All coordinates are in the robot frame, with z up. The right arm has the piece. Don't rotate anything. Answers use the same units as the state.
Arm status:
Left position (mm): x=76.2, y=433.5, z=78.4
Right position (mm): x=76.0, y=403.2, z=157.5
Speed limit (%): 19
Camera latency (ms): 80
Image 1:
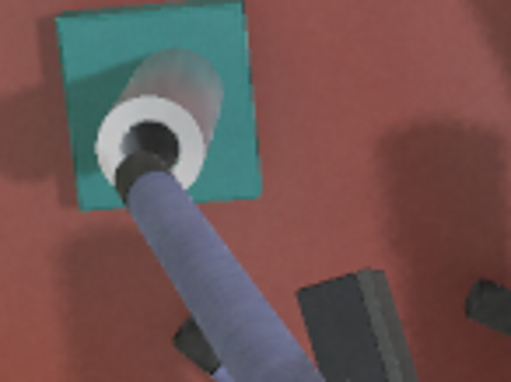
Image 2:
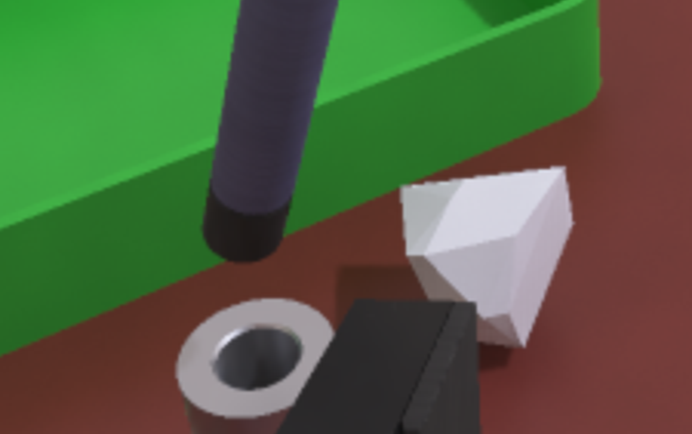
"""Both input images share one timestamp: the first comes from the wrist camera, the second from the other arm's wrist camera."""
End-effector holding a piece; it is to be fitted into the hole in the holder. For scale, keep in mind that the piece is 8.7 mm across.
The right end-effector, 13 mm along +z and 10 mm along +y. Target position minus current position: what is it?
x=0.0, y=10.0, z=13.0
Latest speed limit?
19%
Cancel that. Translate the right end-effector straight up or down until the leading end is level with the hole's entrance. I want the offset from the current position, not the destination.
x=0.0, y=0.0, z=-18.9
